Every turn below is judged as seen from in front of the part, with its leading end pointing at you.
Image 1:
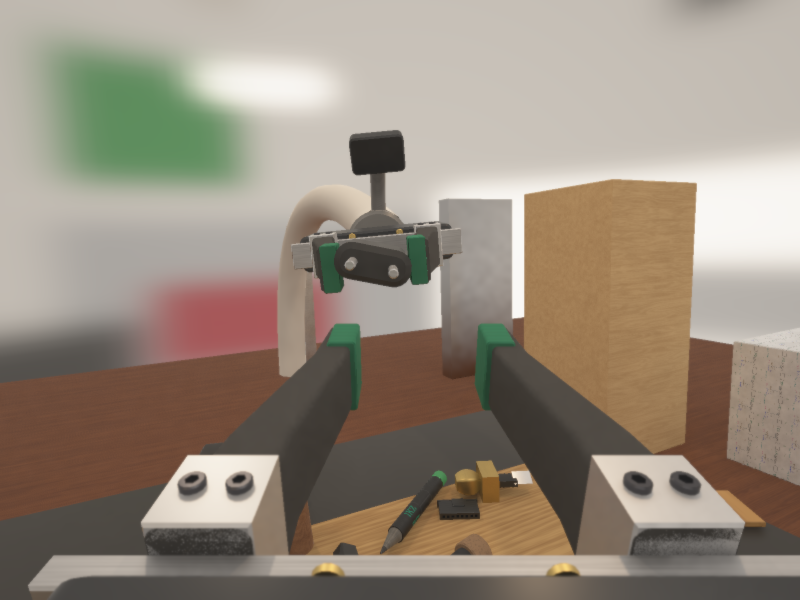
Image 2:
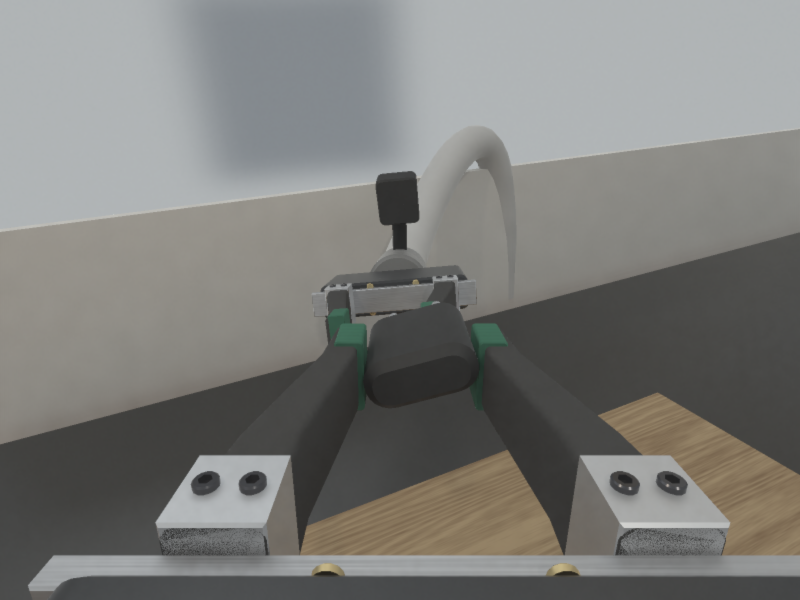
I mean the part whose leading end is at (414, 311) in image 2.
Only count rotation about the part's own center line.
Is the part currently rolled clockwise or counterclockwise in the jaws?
Clockwise
